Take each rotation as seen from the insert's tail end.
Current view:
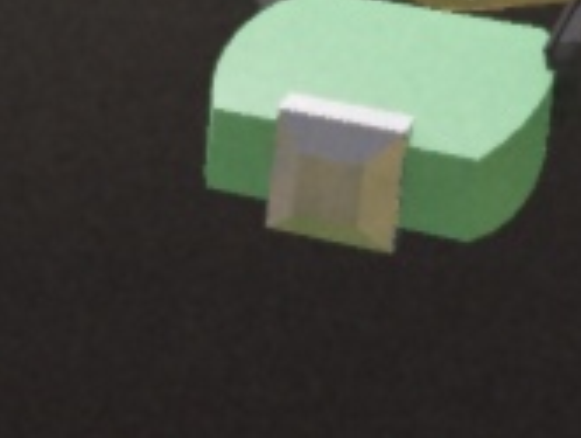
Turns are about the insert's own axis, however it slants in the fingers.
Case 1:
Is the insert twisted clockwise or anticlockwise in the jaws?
anticlockwise
